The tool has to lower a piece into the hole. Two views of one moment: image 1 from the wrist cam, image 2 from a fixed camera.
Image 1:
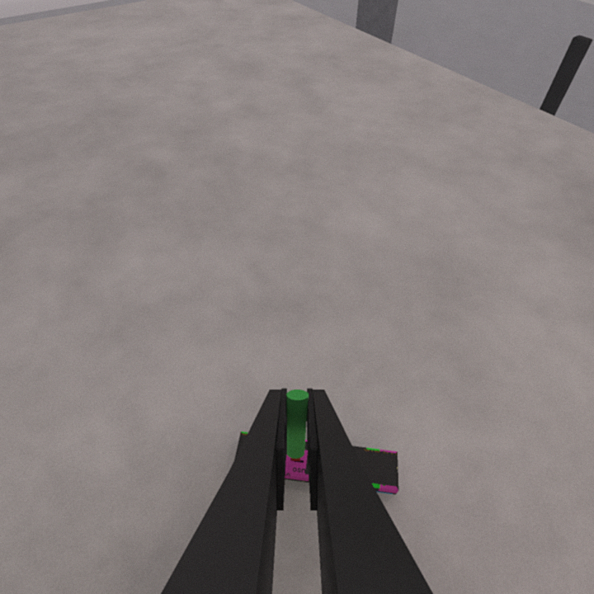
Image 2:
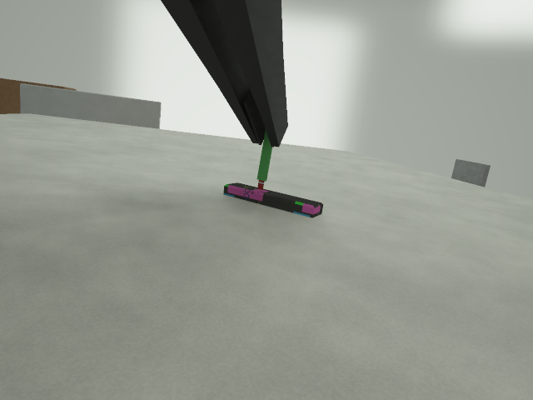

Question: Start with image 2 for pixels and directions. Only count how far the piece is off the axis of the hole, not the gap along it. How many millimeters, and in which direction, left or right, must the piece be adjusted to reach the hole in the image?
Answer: 1.1 mm, right
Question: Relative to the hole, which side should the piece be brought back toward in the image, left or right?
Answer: Right
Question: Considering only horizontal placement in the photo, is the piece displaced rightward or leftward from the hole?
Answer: It's displaced leftward.
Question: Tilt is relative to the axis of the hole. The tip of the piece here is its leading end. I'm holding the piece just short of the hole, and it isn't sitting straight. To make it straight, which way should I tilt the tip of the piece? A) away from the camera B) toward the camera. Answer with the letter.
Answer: A
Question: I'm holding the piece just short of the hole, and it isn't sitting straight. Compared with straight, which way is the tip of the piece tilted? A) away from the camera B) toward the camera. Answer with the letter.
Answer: B
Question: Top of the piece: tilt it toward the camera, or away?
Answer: Toward
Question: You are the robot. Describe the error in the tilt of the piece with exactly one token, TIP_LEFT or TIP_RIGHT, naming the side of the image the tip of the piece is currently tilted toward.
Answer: TIP_LEFT
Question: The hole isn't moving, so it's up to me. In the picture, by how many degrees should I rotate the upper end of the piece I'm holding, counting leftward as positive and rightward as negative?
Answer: 3°
